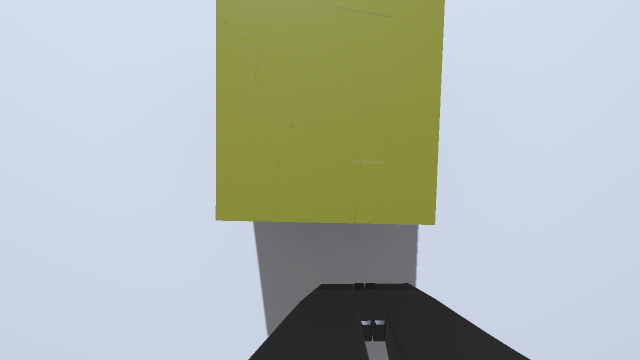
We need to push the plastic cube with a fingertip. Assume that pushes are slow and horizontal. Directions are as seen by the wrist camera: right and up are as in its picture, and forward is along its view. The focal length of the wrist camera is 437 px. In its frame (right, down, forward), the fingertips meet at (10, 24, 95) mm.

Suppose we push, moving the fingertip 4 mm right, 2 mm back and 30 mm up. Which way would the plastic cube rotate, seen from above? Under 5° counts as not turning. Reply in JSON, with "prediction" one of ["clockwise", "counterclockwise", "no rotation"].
{"prediction": "counterclockwise"}
